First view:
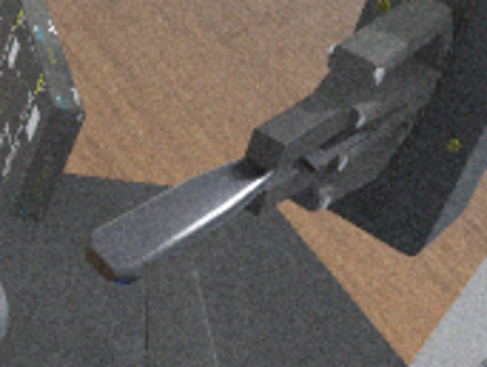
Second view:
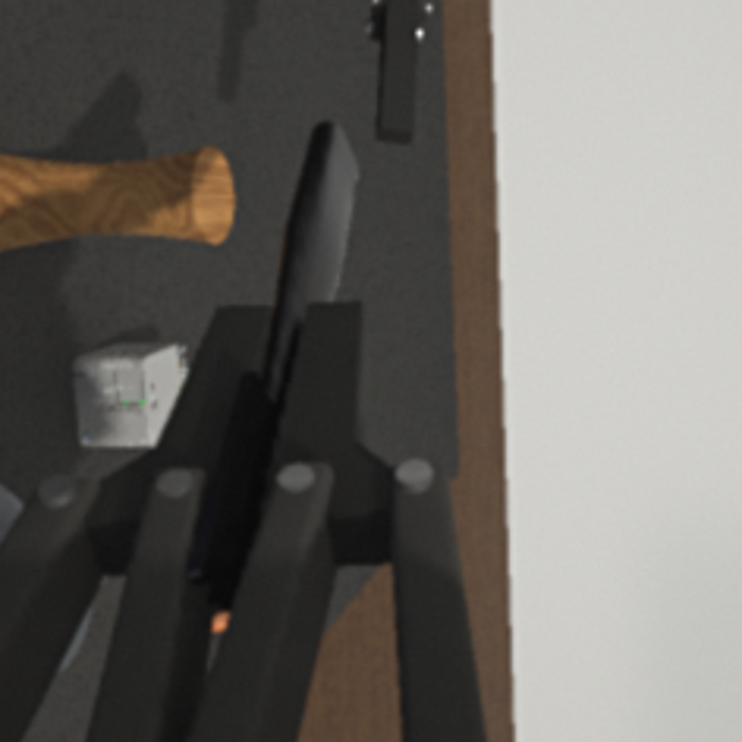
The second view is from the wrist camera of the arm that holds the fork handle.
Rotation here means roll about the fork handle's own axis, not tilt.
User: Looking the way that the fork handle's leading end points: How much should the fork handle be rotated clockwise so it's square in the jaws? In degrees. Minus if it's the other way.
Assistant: 15.2
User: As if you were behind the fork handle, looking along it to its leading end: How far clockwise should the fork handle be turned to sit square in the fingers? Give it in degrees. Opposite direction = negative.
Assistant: 15.2
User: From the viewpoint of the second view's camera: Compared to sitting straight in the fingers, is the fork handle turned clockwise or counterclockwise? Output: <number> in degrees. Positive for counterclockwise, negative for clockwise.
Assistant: 15.2
